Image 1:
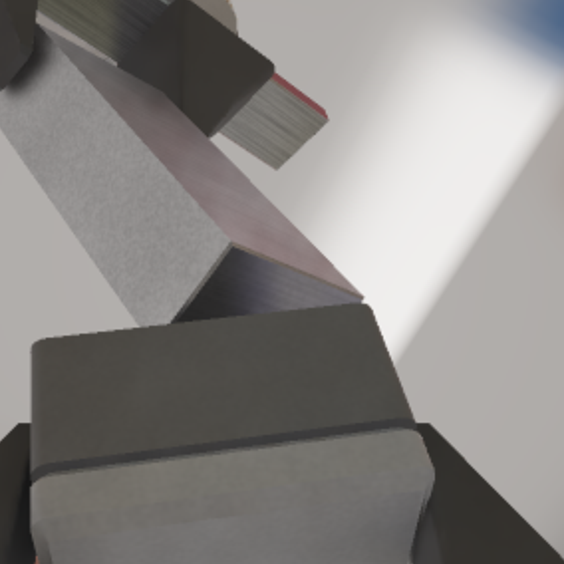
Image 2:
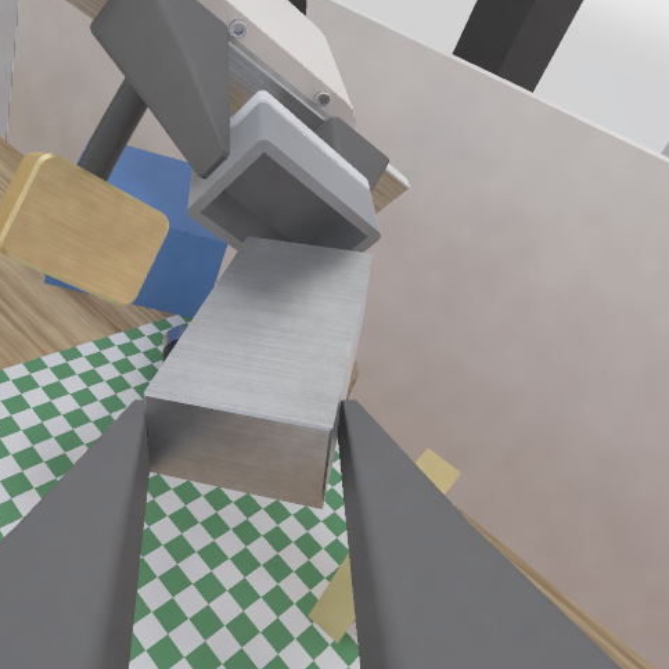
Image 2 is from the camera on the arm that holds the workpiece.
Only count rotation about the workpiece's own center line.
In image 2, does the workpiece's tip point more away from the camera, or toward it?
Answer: Away

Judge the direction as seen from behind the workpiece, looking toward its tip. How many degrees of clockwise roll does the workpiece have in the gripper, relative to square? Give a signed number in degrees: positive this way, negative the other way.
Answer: +2
